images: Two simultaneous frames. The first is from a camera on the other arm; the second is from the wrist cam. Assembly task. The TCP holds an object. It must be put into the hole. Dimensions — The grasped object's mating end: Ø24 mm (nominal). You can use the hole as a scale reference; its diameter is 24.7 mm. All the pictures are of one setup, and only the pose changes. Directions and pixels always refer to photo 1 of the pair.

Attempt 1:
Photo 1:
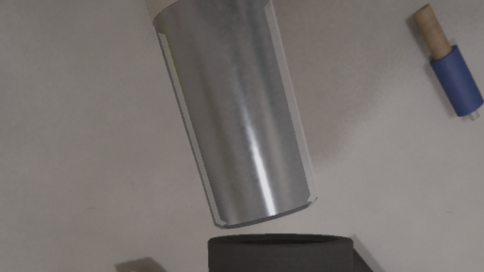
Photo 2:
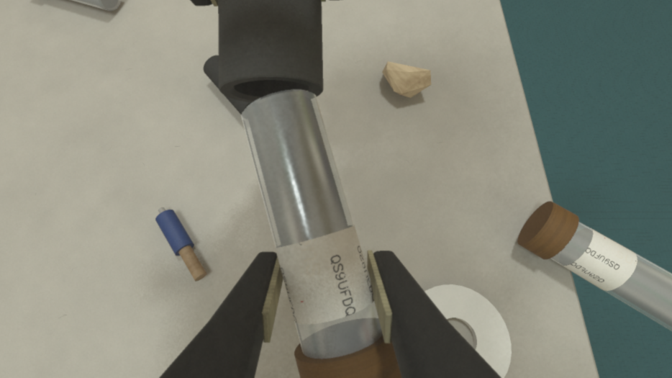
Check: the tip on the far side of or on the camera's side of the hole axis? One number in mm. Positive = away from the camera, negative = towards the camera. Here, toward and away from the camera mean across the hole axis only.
-5.9
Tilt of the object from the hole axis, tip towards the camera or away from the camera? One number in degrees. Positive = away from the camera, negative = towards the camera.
5
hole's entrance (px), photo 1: (280, 238)

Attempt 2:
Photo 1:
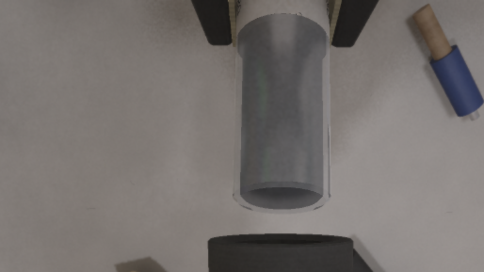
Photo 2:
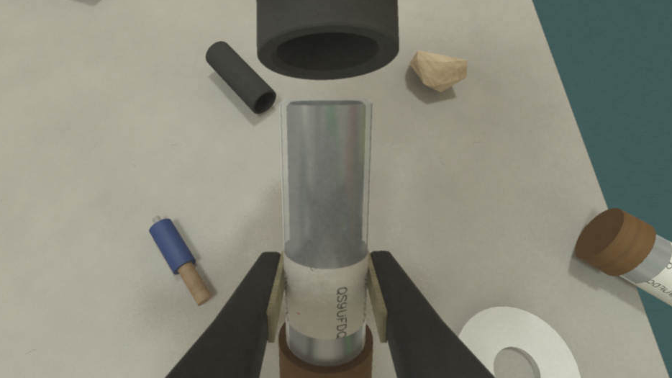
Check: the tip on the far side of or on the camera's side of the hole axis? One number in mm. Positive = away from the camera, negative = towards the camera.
5.4
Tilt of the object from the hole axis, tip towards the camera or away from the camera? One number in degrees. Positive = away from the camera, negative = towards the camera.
-18
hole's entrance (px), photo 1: (280, 238)

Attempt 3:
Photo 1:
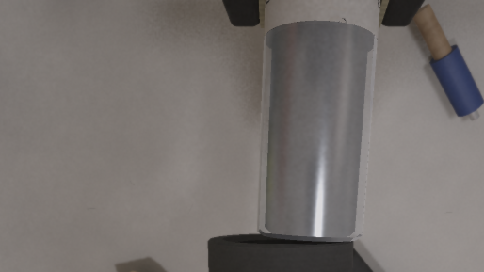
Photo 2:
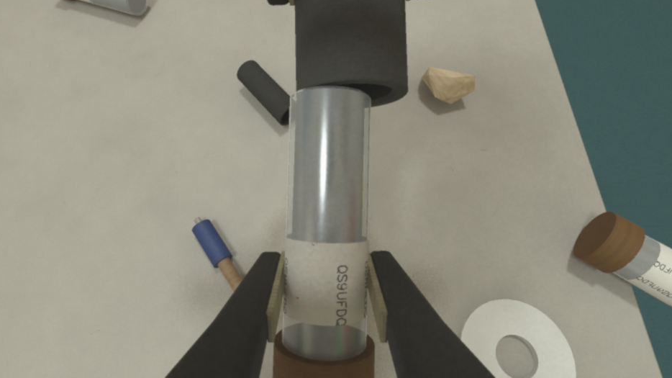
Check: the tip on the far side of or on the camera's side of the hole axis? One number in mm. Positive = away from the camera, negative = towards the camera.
-3.2
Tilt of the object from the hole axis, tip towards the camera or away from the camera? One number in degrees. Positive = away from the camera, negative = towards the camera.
0
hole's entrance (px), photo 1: (280, 238)

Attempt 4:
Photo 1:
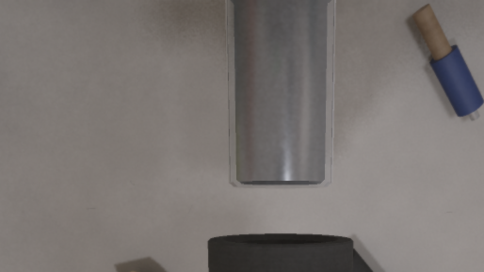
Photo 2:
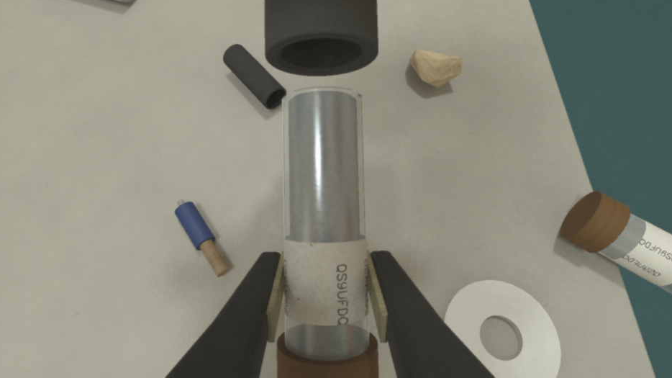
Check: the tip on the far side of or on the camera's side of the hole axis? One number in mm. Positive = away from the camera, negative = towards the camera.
0.0
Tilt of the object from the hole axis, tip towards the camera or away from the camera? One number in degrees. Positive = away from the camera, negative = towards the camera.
0
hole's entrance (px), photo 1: (280, 238)

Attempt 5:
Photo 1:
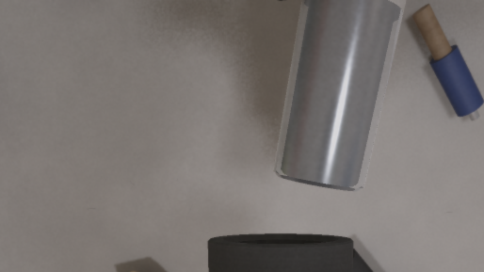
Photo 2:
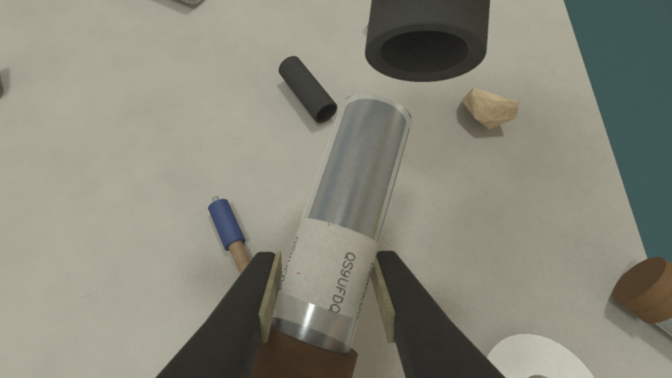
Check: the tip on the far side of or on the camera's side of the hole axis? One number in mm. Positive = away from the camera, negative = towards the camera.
14.6
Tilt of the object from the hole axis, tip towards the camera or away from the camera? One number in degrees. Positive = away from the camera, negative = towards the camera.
7
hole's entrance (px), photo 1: (280, 238)

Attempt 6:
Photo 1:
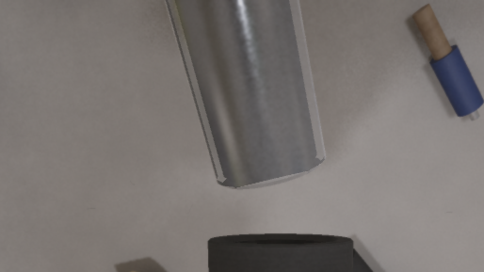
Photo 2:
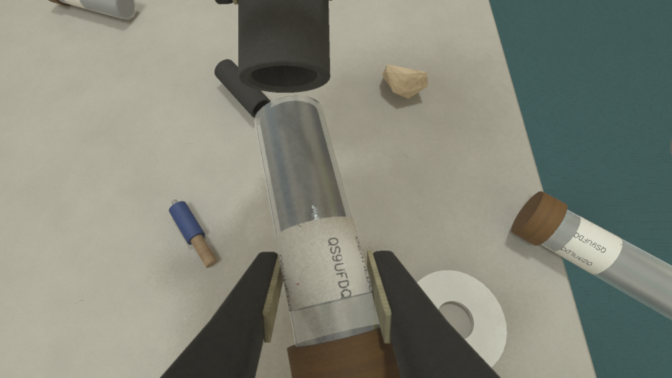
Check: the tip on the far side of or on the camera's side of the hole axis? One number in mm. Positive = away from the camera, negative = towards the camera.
-7.0
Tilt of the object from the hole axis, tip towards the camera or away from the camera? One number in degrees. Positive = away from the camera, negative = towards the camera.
18
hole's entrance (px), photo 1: (280, 238)
